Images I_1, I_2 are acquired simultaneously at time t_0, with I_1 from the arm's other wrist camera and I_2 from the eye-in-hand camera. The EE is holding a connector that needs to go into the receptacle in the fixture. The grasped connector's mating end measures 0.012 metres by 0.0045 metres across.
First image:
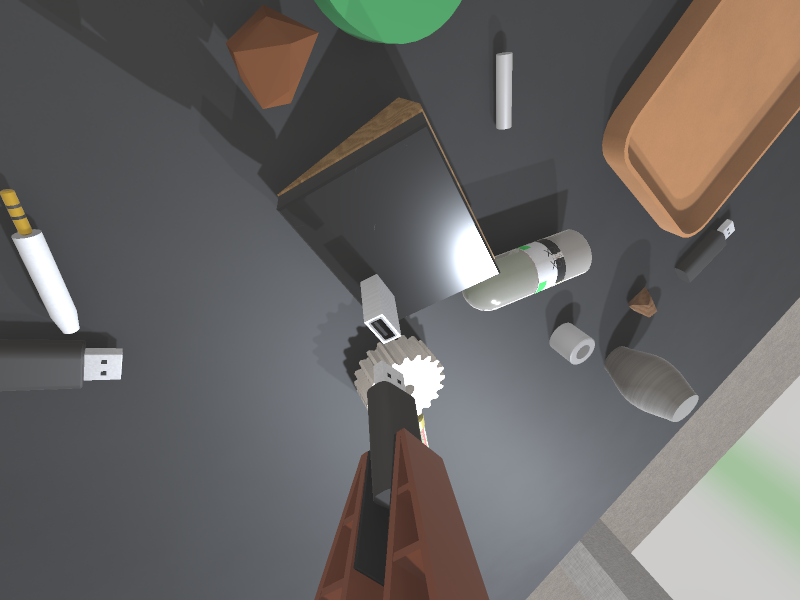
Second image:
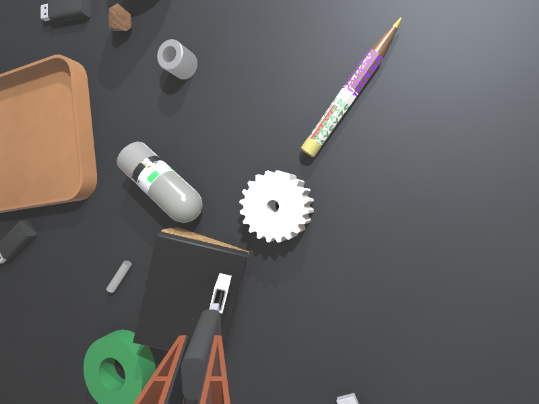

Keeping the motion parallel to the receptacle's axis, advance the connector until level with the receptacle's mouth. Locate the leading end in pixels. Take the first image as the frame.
[383, 331]
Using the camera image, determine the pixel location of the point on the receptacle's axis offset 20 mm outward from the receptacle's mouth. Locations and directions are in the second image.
[214, 314]
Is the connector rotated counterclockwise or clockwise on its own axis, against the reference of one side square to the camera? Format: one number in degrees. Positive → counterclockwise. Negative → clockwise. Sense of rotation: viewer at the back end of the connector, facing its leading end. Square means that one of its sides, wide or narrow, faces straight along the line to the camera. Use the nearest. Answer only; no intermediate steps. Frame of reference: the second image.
+18
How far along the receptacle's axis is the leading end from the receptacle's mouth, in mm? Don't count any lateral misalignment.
20.0 mm
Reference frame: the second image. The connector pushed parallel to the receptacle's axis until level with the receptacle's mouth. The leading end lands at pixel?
[219, 298]
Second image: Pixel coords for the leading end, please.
[215, 313]
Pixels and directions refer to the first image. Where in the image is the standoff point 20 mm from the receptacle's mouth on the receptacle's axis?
[388, 368]
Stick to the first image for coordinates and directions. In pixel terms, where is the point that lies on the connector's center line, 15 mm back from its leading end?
[392, 402]
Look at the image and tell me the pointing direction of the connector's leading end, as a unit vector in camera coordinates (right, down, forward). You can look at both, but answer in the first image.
[-0.10, -0.62, 0.78]
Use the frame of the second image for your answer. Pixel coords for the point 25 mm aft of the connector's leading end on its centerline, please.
[206, 340]
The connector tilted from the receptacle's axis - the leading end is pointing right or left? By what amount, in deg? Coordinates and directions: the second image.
right, 1°
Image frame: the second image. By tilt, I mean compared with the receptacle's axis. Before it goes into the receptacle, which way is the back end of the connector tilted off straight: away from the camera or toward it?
The back end is tilted 5° away from the camera.
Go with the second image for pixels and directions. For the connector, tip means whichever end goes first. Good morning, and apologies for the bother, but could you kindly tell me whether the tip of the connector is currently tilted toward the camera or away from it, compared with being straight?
Toward
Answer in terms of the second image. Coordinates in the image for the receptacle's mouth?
[218, 299]
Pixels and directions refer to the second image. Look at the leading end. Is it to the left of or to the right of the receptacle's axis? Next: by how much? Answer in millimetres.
right, 0.4 mm
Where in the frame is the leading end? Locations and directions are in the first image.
[388, 370]
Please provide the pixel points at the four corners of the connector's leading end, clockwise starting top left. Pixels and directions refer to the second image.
[210, 303], [219, 303], [219, 323], [211, 323]
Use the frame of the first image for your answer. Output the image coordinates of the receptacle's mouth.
[383, 329]
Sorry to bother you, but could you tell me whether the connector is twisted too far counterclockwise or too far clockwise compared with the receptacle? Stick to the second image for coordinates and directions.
Counterclockwise
